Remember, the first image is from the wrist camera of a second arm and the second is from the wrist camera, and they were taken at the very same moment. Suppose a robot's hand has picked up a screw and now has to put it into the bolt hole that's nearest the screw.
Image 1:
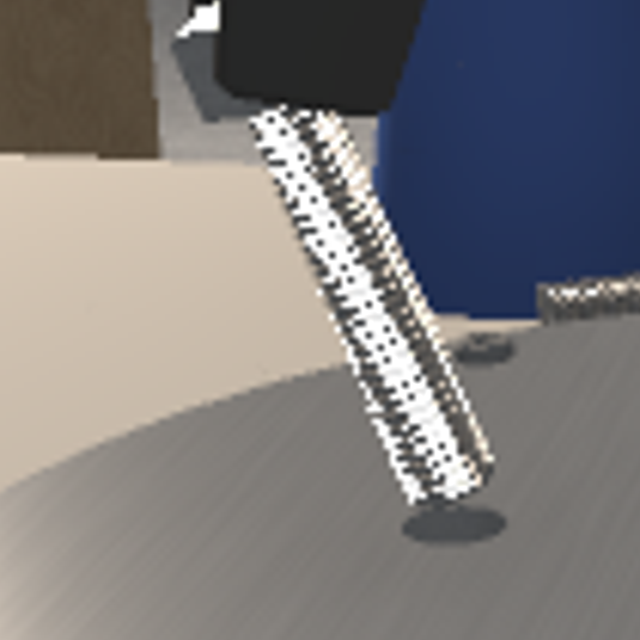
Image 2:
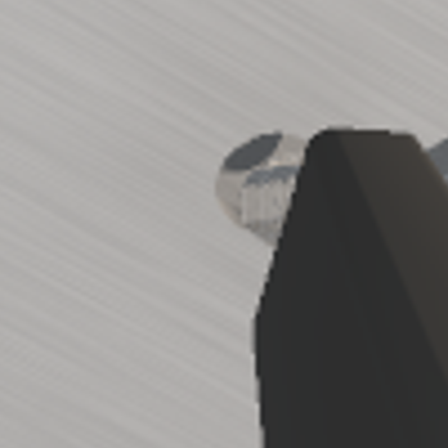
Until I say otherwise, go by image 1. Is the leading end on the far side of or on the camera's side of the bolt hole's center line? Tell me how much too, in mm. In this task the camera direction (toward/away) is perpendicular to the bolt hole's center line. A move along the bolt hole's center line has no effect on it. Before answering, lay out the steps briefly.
Image 1: leading end at [453, 485], bolt hole at [454, 525]
Image 2: leading end at [286, 201], bolt hole at [271, 184]
Let g be the gap along the axis, d the offset away from image 1's camera, and s the offset to the right in image 1
s ≈ 0.1 mm
In image 1 it looks 3.4 mm out along the axis: 0.94 g + 0.35 d = 3.4
In image 2 it looks 0.2 mm across the axis (right is positive): 0.64 d - 0.77 s = 0.2
Solving: g = 3.5 mm, d = 0.4 mm
Final answer: 0.4 mm to the far side
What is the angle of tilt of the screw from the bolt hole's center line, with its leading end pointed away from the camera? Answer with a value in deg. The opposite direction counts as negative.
+4
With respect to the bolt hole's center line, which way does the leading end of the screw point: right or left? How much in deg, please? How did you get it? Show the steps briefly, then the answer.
Leading end at [453, 485]
30 mm back along its center line: [319, 176]
If it were straight, that would be at [431, 145]
The difference has a component of 112.6 px left
At about 11.72 px/mm, that's 112.6 / 11.72 = 9.6 mm
Its rear end leans asin(9.6 / 30) = 19° that way, so its leading end points right
Final answer: 19° right
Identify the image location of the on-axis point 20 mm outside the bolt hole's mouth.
[440, 300]
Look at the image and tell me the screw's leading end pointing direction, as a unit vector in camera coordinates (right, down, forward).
[0.38, 0.91, 0.18]
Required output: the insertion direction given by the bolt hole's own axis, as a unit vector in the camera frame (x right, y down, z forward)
[0.07, 0.99, 0.14]
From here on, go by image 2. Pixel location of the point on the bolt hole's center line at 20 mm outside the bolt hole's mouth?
[339, 286]
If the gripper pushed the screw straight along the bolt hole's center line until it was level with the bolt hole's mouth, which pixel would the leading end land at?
[276, 186]
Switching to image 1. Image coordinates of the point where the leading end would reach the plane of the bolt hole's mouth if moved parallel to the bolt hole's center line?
[455, 523]
